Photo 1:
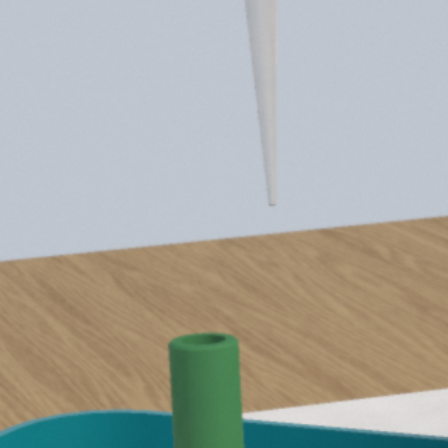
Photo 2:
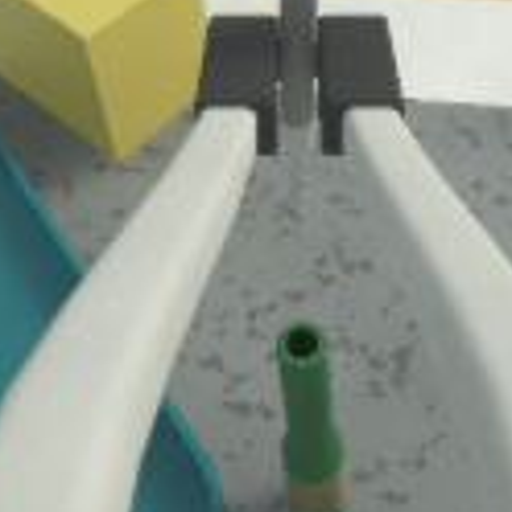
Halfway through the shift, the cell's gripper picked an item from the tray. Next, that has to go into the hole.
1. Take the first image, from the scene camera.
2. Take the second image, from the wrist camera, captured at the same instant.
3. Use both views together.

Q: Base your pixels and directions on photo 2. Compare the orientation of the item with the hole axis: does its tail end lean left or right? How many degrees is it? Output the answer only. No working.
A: 3° right

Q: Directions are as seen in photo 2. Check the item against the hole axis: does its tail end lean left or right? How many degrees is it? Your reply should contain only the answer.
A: 3° right

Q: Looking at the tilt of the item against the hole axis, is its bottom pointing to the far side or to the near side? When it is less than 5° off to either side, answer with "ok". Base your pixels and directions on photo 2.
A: ok

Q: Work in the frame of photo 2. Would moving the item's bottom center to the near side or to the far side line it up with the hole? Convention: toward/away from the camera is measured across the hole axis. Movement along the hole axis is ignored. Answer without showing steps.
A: Near side

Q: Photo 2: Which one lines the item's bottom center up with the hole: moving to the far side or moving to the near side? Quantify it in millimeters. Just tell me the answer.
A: 11.6 mm to the near side
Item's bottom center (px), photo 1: (272, 204)
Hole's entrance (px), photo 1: (203, 339)
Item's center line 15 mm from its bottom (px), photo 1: (266, 97)
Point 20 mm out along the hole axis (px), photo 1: (195, 195)
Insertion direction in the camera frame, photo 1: [0.05, 0.98, 0.20]
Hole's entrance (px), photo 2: (301, 343)
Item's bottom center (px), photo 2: (296, 236)
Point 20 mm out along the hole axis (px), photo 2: (296, 285)
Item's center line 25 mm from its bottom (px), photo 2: (297, 155)
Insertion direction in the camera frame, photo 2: [0.06, 0.72, 0.69]
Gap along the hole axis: 17.4 mm
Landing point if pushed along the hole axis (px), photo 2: (301, 288)
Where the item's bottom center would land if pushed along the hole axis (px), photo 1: (278, 328)
